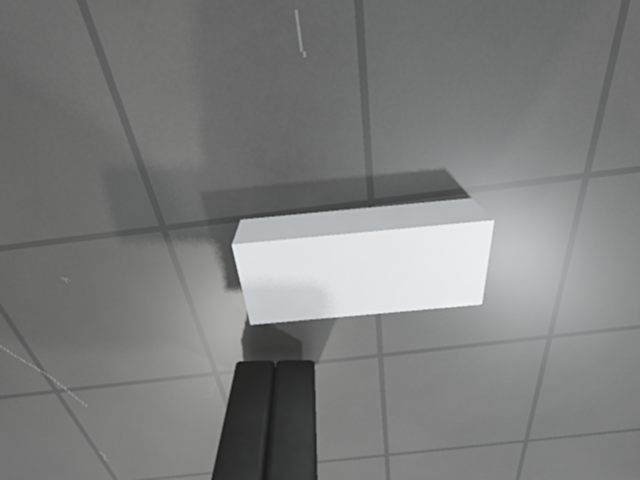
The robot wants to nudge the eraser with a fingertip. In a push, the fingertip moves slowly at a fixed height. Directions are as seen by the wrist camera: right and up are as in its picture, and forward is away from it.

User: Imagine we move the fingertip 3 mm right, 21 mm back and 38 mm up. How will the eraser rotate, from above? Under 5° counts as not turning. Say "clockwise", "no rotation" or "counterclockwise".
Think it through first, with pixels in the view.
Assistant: The push goes from [276, 373] to [280, 250].
In the view, it goes mostly up.
The center of mass is at [360, 261].
The push's line passes left of the center of mass.
Pushing up, left of the center of mass, turns it clockwise.
Answer: clockwise

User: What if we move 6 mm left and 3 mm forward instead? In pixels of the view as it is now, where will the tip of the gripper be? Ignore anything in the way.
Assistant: [257, 371]

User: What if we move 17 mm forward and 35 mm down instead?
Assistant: [281, 457]
